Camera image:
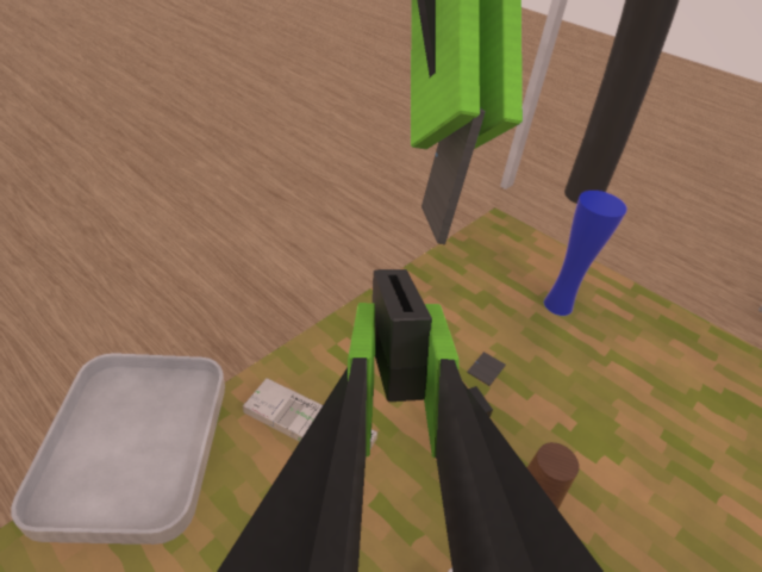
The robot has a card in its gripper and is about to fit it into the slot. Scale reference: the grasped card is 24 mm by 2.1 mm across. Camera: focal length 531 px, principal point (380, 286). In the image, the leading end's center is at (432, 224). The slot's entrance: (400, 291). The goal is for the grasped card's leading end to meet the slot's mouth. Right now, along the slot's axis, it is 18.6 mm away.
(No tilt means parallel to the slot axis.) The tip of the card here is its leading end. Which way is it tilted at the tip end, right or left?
left

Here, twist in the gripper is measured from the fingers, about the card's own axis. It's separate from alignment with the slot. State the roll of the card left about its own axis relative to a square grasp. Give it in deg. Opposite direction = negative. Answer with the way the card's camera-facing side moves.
12

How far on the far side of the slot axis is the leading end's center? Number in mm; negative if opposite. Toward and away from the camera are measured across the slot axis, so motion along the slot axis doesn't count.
2.3

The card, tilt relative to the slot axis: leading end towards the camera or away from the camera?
Away

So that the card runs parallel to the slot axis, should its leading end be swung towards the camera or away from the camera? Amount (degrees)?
Towards, 4 deg

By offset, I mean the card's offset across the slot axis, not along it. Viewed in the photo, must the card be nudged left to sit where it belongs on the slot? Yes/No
Yes

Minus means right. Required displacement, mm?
7.2 mm

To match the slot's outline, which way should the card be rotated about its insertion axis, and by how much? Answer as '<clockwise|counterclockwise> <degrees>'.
counterclockwise 3
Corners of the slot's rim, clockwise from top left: (388, 274), (396, 273), (414, 311), (404, 311)
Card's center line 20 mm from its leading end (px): (453, 149)
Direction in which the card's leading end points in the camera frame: [-0.21, 0.86, 0.47]
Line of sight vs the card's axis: 70 deg
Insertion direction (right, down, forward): [-0.04, 0.91, 0.41]
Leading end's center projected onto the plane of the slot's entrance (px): (426, 289)
